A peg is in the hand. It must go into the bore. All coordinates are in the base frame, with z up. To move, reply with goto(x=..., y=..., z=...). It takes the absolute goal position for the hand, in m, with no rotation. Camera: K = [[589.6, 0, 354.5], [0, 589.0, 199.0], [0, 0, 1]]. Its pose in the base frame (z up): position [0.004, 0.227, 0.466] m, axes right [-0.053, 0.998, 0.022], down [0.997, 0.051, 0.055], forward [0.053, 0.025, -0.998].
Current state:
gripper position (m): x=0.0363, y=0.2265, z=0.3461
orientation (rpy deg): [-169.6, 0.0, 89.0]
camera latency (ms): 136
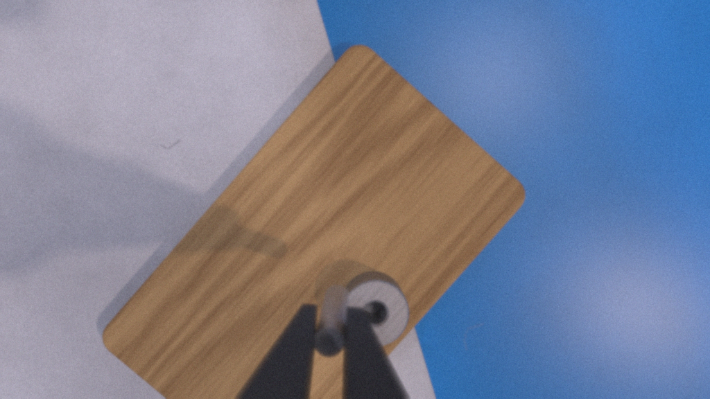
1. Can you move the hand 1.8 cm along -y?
goto(x=0.0363, y=0.2085, z=0.3461)
